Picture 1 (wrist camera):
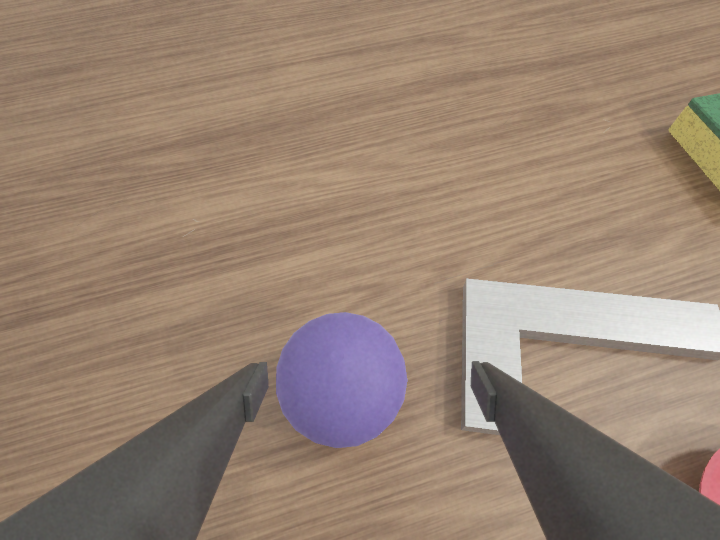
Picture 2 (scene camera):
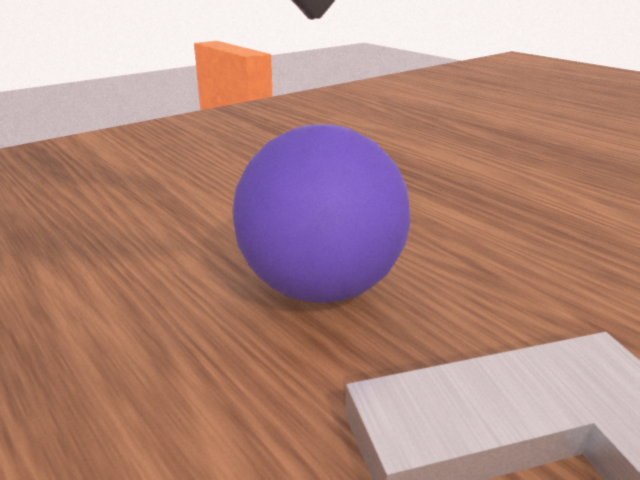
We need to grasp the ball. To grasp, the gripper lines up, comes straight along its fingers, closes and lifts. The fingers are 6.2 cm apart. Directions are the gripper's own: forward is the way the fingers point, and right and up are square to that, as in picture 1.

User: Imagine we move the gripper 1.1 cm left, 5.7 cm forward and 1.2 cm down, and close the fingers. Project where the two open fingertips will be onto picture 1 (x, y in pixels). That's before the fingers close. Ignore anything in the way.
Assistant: (275, 336) and (414, 335)

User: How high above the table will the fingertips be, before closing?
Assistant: 5.5 cm

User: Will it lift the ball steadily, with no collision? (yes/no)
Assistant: no

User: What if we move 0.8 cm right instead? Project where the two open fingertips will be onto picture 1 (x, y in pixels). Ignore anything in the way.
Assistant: (292, 373) and (495, 373)

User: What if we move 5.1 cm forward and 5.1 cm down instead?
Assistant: (301, 419) and (437, 419)

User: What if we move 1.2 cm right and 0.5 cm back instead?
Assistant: (305, 382) and (516, 382)

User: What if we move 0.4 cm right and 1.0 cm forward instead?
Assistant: (285, 359) and (474, 358)

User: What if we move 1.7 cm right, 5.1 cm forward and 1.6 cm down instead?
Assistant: (337, 350) and (481, 349)

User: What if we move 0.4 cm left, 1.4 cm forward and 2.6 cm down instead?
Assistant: (271, 420) and (446, 419)

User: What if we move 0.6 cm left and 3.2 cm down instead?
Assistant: (255, 461) and (445, 461)
